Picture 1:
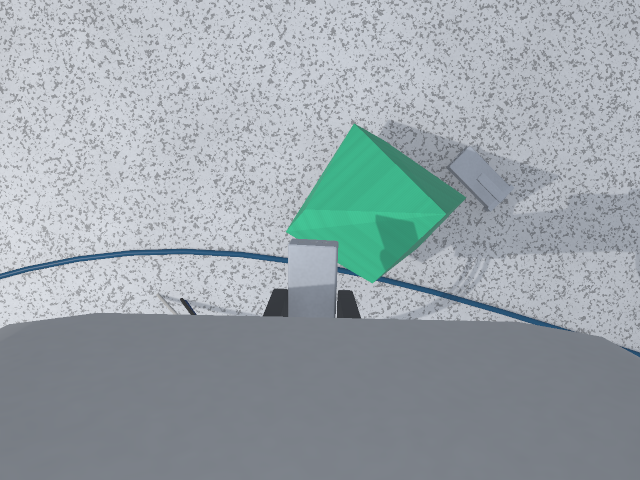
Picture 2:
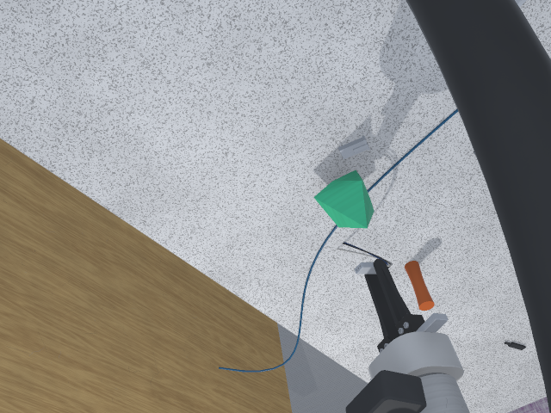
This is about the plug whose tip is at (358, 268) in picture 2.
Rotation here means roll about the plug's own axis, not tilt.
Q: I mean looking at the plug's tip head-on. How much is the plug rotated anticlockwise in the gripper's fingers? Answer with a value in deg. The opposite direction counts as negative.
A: -6
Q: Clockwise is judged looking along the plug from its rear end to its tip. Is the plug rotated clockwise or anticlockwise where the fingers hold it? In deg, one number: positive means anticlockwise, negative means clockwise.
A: +6
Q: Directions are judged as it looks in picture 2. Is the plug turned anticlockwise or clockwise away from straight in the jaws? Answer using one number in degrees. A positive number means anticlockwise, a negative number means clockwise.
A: -6
